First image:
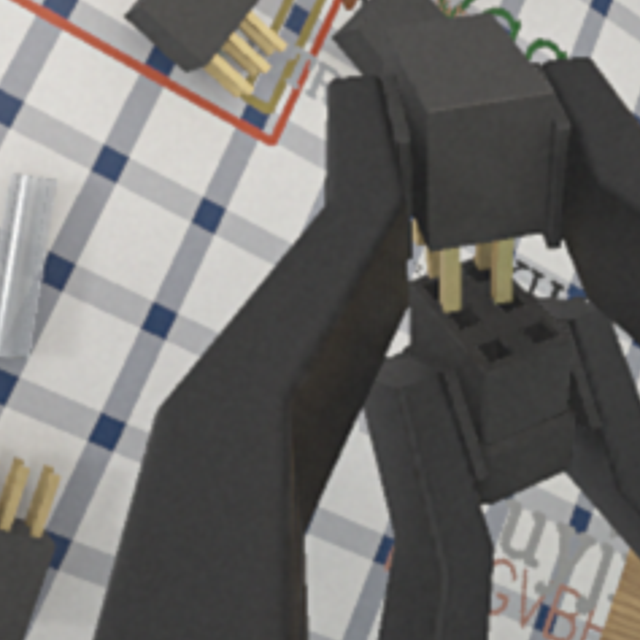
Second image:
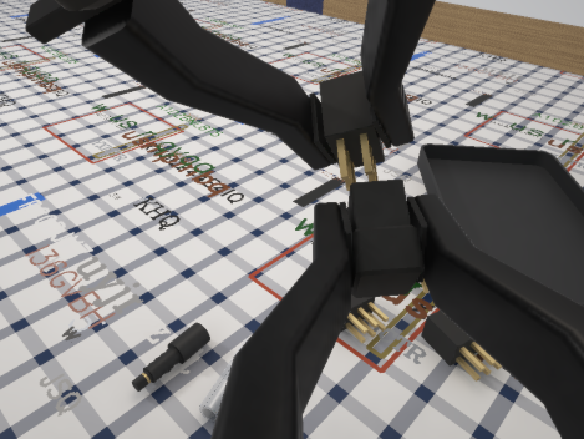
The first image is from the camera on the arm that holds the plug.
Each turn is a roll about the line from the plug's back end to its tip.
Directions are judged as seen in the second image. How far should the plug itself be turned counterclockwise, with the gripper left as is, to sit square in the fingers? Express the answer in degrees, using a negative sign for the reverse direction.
8

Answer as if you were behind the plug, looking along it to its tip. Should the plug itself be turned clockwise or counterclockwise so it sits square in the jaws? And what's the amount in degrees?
8 degrees clockwise
